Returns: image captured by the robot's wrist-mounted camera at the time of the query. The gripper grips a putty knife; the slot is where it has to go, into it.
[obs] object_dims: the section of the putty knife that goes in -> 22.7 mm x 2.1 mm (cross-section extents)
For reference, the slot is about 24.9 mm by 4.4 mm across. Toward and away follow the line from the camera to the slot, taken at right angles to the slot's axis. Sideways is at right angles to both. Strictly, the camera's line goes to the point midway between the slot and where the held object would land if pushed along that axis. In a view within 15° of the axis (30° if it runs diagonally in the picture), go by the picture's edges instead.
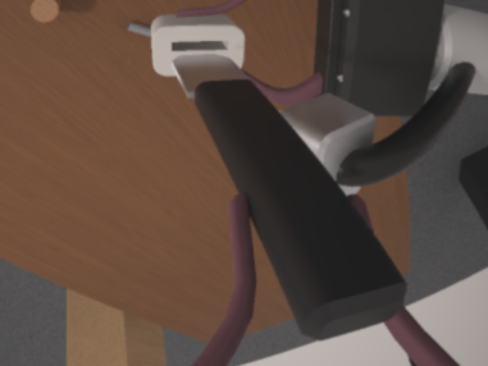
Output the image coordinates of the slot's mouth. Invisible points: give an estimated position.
x=200, y=45
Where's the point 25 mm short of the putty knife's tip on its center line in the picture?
x=212, y=77
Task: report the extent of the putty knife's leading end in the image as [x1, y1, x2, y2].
[179, 53, 213, 58]
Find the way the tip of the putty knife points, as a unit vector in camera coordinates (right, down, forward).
[-0.18, -0.68, 0.71]
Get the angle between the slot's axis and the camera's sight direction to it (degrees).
18
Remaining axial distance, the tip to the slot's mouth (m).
0.0159 m
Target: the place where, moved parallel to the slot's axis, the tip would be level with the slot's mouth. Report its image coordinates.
x=192, y=44
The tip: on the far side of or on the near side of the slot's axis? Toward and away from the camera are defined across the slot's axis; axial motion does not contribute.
Near side
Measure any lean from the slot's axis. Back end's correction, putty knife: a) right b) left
b
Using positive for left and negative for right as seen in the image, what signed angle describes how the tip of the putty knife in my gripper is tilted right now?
5°
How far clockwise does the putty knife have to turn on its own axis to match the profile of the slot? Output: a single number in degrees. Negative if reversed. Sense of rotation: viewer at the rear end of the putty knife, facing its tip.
0
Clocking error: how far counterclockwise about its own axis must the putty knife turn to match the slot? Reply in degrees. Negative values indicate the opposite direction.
0
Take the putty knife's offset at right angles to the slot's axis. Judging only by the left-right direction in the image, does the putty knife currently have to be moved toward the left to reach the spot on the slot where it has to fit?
No
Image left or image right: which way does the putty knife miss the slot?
Image left
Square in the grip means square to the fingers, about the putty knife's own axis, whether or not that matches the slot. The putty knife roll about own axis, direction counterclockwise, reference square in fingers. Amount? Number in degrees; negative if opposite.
0
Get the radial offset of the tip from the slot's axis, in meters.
0.0035
